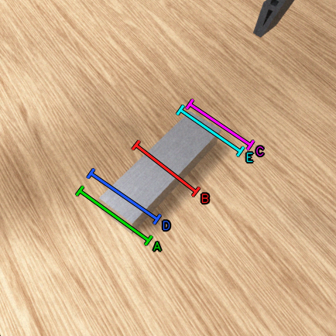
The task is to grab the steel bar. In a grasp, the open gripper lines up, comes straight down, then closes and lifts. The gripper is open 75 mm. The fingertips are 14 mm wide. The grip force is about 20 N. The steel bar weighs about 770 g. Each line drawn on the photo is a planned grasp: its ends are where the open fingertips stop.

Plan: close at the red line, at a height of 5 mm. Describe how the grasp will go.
It's held firmly, and lifts cleanly.
